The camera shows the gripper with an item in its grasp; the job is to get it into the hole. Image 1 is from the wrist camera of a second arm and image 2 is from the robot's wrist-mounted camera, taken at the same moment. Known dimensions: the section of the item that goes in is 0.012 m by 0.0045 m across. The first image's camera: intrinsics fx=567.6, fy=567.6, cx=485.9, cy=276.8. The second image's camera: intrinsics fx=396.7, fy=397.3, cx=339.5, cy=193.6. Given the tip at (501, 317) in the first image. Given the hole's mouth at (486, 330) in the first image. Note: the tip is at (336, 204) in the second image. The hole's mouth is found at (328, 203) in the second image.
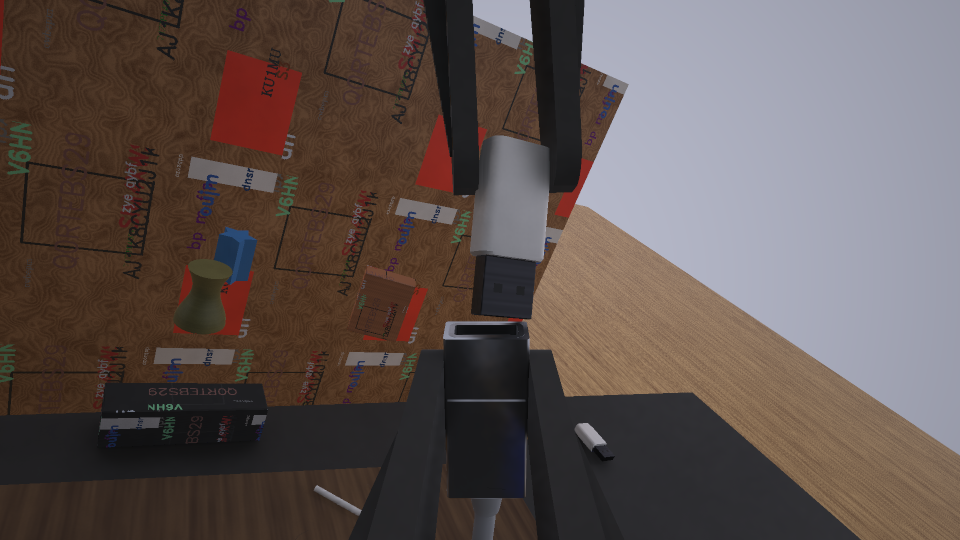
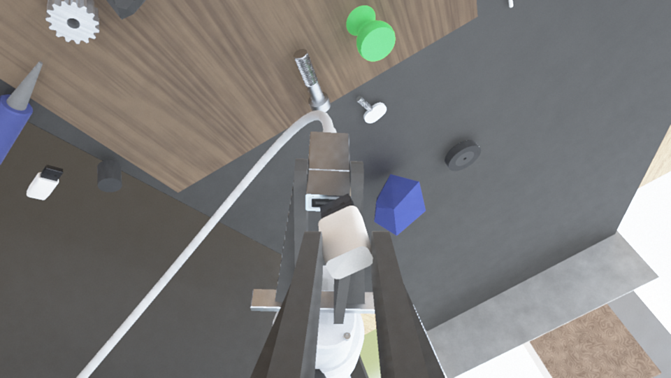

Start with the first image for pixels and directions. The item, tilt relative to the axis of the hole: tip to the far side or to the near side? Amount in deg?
21° to the near side
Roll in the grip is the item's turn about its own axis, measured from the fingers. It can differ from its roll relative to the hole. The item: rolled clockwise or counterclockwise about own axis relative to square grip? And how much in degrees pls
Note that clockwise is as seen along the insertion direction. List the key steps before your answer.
Across its tip, its midline runs from (475, 314) to (526, 319)
Square in the fingers, that would run from (471, 314) to (530, 319)
So it's rolled about 24° counterclockwise
So: 24° counterclockwise
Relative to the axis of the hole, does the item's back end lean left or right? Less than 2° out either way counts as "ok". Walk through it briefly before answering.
Tip at (501, 317)
30 mm back along its center line: (514, 172)
If it were straight, that would be at (502, 168)
The difference has a component of 12.9 px right
At about 5.07 px/mm, that's 12.9 / 5.07 = 2.5 mm
Its back end leans asin(2.5 / 30) = 5° that way, so its tip points left
So: right
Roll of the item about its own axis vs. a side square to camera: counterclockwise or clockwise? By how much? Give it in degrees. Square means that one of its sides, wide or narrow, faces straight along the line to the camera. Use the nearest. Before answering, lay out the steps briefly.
Across its tip, its midline runs from (475, 314) to (526, 319)
Square to the camera, that would run from (471, 314) to (530, 319)
So it's rolled about 30° counterclockwise
So: 30° counterclockwise
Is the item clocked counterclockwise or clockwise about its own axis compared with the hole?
counterclockwise
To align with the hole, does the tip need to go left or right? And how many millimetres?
3.0 mm left
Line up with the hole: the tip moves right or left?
left
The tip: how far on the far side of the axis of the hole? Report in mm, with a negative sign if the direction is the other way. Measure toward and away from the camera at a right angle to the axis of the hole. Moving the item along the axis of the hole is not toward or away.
2.0
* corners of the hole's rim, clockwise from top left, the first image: (455, 325), (517, 325), (518, 335), (454, 335)
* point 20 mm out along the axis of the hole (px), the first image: (486, 232)
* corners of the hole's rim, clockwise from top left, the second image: (311, 198), (345, 199), (344, 208), (311, 207)
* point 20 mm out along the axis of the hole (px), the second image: (327, 247)
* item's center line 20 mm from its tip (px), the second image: (343, 233)
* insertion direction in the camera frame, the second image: [-0.01, -0.74, 0.67]
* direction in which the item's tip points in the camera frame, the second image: [-0.12, -0.46, 0.88]
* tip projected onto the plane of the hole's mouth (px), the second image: (336, 200)
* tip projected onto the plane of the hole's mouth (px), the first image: (501, 326)
